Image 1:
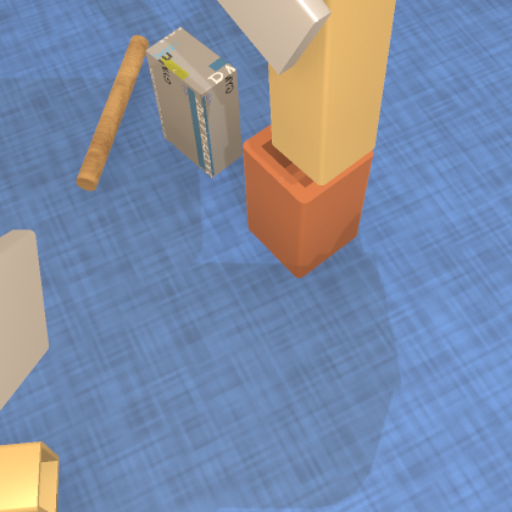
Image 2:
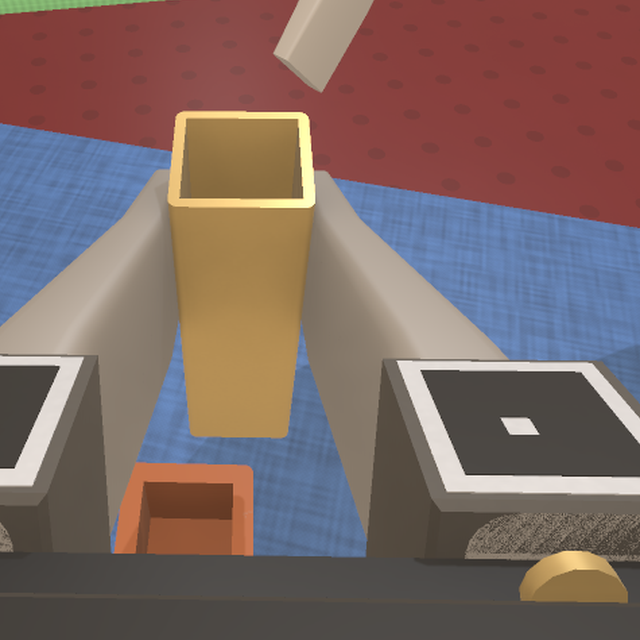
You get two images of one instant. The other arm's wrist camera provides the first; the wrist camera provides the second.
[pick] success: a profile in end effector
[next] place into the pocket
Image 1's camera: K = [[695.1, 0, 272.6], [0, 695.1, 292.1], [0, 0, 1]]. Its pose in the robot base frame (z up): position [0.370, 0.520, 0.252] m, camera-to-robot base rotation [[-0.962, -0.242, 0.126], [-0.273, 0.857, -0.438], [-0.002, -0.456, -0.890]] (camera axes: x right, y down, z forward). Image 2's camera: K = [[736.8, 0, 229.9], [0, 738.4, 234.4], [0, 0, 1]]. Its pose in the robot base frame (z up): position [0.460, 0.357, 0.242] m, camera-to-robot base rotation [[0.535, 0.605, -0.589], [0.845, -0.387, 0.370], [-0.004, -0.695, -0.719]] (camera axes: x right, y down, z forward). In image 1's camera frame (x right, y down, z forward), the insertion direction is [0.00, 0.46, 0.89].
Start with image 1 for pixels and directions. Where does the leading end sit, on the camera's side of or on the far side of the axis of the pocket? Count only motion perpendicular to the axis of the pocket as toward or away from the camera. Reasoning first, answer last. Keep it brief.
Image 1: leading end at x=323, y=144, pocket at x=307, y=149
Image 2: leading end at x=239, y=393, pocket at x=185, y=527
Let g be the gap along the axis, d the offset away from image 1's camera, and s the offset to the right in image 1
s ≈ 4.3 mm
In image 1 it looks 1.5 mm out along the axis: 0.63 g + 0.78 d - 0.01 s = 1.5
In image 2 it looks 24.4 mm out along the axis: 0.39 g - 0.52 d + 0.77 s = 24.4
Solving: g = 27.3 mm, d = -20.1 mm
So: camera's side
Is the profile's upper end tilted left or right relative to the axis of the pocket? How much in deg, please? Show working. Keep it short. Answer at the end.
Leading end at x=323, y=144
30 mm back along its center line: x=327, y=55
If it were straight, that would be at x=331, y=58
The difference has a component of 4.5 px left
At about 4.45 px/mm, that's 4.5 / 4.45 = 1.0 mm
Its upper end leans asin(1.0 / 30) = 2° that way, so its leading end points right
So: left, 2°
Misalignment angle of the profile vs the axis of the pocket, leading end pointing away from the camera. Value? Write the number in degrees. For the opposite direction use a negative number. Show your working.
Leading end at x=323, y=144
30 mm back along its center line: x=327, y=55
If it were straight, that would be at x=331, y=58
The difference has a component of 3.0 px away from the camera
At about 3.26 px/mm, that's 3.0 / 3.26 = 0.9 mm
Its upper end leans asin(0.9 / 30) = 2° that way, so its leading end points towards the camera
So: -2
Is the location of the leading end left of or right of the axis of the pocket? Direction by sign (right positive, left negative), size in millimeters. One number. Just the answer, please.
4.3
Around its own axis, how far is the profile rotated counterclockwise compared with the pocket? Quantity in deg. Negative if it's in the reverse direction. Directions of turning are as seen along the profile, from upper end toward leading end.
1
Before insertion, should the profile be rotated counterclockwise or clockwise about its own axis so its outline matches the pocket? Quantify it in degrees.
clockwise, 1°
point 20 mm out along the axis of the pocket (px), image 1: x=310, y=104
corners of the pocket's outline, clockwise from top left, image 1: x=260, y=146, x=310, y=112, x=355, y=152, x=305, y=187
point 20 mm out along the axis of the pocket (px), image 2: x=180, y=486
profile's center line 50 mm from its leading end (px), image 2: x=240, y=236
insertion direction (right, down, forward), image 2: [0.00, 0.70, 0.72]
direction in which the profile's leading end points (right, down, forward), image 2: [0.00, 0.66, 0.75]
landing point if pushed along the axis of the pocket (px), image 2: x=238, y=456
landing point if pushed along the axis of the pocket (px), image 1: x=317, y=204
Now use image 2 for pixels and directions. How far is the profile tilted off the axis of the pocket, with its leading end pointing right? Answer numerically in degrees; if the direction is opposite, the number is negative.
0
